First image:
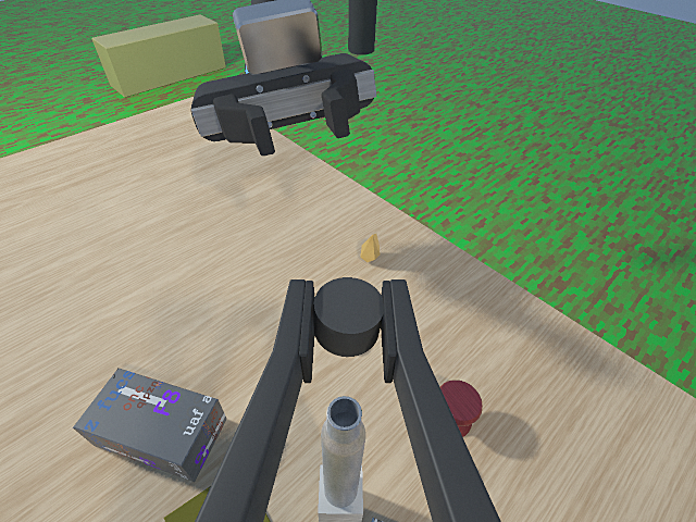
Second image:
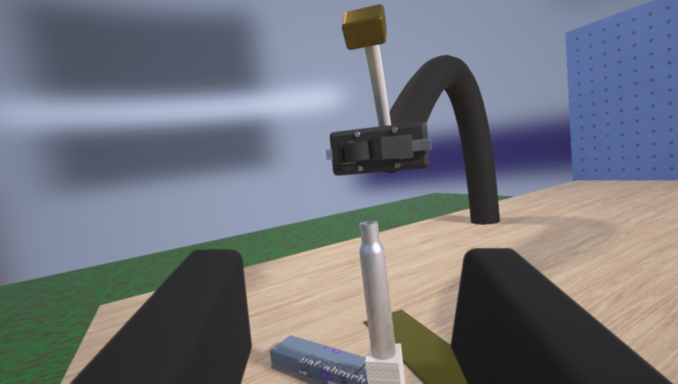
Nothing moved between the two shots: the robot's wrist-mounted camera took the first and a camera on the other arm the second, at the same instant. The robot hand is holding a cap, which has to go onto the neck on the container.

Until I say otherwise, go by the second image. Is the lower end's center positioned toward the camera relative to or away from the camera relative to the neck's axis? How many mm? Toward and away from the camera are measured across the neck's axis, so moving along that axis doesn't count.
toward, 6 mm
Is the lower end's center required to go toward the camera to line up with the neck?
no
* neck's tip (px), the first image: (344, 412)
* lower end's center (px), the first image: (346, 328)
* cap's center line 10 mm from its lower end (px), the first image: (348, 307)
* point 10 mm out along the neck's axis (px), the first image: (345, 400)
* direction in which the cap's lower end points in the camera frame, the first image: [-0.07, 0.69, 0.72]
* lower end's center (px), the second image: (359, 160)
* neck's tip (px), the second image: (368, 222)
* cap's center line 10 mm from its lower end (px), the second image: (357, 145)
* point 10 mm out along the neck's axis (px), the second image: (366, 208)
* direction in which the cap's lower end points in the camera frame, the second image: [0.16, 0.98, 0.09]
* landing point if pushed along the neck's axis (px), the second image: (367, 224)
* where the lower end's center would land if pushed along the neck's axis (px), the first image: (343, 395)
